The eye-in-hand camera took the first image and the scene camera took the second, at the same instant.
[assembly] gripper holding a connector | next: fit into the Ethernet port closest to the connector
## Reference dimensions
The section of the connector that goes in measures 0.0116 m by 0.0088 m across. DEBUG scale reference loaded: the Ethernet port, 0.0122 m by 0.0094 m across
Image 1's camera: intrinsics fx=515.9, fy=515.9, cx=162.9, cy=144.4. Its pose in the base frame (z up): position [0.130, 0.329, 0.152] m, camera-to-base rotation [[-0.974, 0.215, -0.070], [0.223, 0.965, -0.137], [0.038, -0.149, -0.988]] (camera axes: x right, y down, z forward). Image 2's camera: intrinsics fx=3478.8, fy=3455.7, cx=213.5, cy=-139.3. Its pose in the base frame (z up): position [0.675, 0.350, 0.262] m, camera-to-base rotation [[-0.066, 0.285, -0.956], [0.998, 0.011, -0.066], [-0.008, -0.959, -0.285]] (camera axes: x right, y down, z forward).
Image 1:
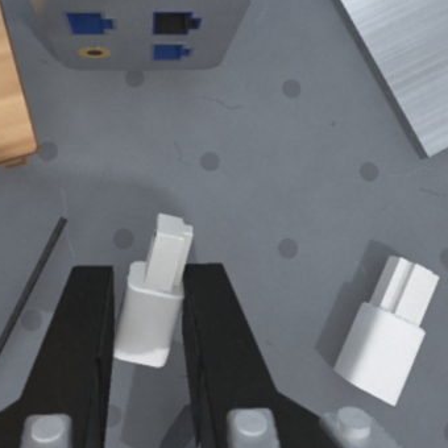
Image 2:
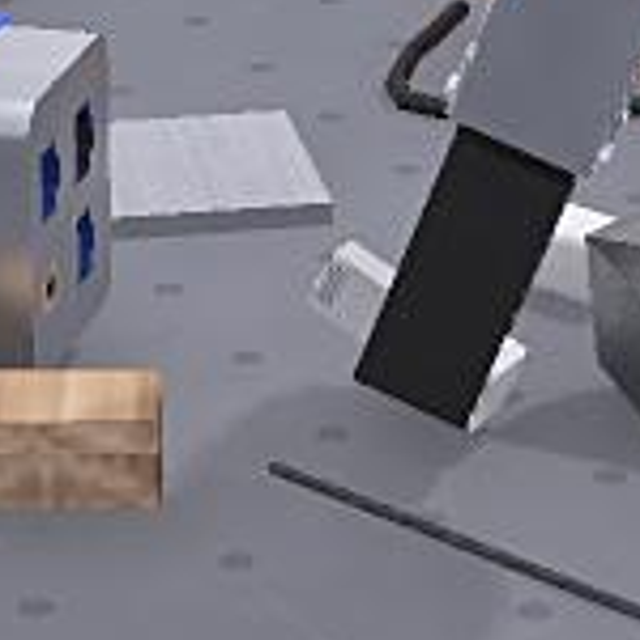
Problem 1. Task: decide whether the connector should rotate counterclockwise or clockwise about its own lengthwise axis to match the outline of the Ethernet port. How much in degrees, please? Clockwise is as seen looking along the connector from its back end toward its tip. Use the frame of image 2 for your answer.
clockwise, 0.4°
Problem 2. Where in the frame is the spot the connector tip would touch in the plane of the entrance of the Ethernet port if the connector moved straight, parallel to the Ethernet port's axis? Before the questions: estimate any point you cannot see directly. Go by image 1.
[167, 52]
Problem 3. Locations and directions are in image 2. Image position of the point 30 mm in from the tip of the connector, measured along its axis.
[471, 372]
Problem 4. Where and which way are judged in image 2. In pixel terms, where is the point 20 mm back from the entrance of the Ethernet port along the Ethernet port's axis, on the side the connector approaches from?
[194, 257]
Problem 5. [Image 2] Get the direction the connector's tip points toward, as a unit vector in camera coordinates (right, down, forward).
[-0.79, -0.53, 0.32]
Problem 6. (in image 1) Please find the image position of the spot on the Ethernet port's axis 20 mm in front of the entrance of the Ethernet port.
[169, 128]
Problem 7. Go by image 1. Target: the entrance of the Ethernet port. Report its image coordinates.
[167, 52]
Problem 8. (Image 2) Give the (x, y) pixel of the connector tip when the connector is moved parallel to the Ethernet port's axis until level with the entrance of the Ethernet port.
[84, 246]
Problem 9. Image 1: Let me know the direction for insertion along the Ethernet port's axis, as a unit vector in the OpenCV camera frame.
[-0.02, -0.99, 0.15]
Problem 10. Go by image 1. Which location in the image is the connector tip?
[171, 225]
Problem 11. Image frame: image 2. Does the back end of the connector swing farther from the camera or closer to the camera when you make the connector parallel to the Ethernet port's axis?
farther
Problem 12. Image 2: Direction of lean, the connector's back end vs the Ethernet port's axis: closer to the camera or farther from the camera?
closer
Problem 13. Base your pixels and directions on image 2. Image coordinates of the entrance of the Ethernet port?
[84, 246]
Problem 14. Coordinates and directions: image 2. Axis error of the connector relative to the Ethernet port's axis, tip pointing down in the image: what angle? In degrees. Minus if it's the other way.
-28.7
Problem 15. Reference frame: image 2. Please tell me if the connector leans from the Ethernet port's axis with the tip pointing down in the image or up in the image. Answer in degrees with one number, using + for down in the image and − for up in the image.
-28.7
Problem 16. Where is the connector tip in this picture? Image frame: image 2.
[329, 271]
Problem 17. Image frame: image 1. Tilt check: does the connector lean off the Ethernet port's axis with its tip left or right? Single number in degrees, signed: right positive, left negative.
+14.3
